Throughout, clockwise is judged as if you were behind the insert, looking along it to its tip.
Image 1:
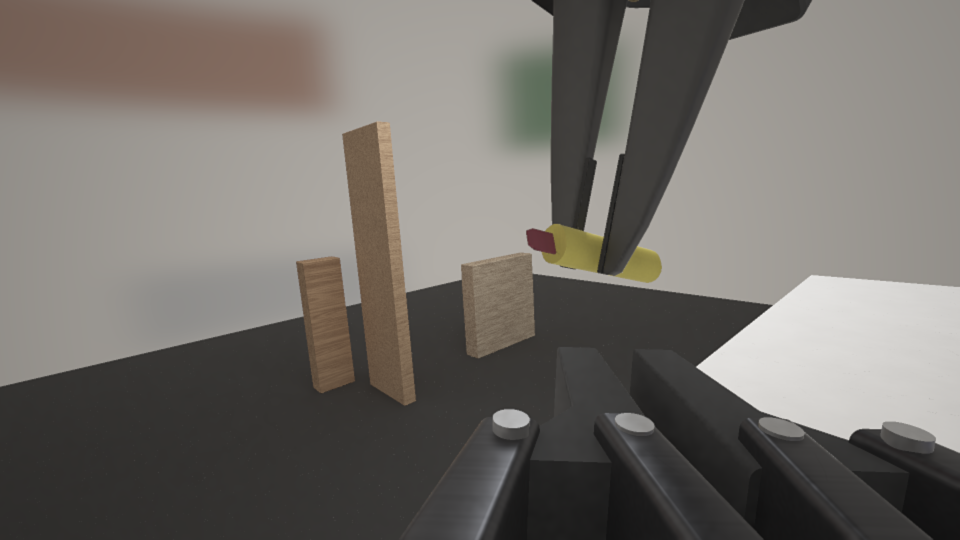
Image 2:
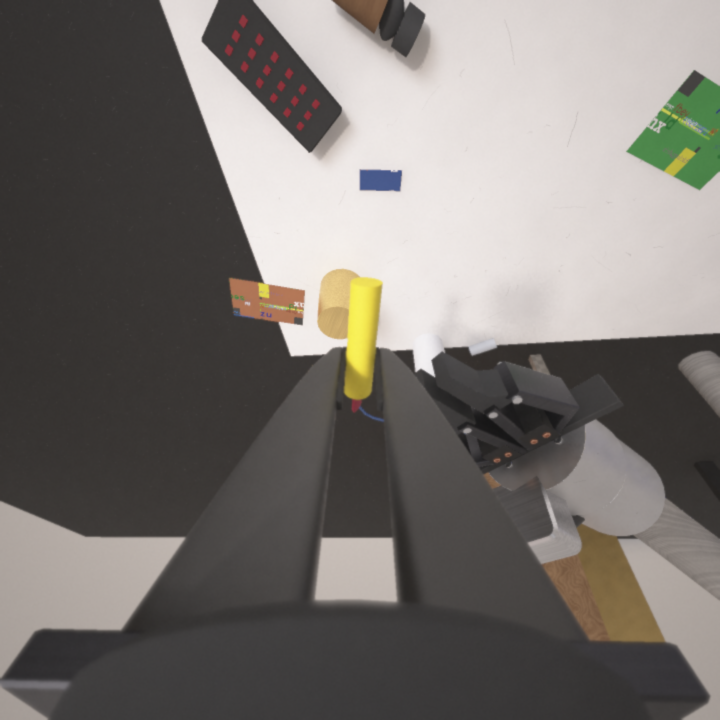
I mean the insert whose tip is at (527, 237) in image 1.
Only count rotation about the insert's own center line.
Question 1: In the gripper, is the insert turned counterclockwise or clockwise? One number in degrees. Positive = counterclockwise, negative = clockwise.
-28
